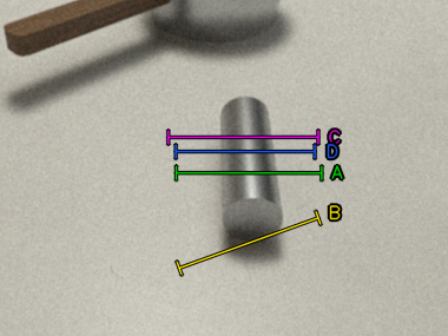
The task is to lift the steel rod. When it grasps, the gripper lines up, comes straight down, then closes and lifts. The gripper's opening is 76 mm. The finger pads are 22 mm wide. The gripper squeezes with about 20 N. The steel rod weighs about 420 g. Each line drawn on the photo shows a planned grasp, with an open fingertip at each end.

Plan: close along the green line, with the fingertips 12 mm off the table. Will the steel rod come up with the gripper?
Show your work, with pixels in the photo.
Open fingertips: (176, 172) and (321, 173)
Way in: clear.
The fingers overlap it by 16 mm from their tips.
Width at the pads: 28 mm
Once gripped, the pads press on it head-on.
Weight: about 420 g
Center of mass: (248, 163), 5 mm horizontally from the middle of where it's gripped
The pads can hold that.
Answer: Yes
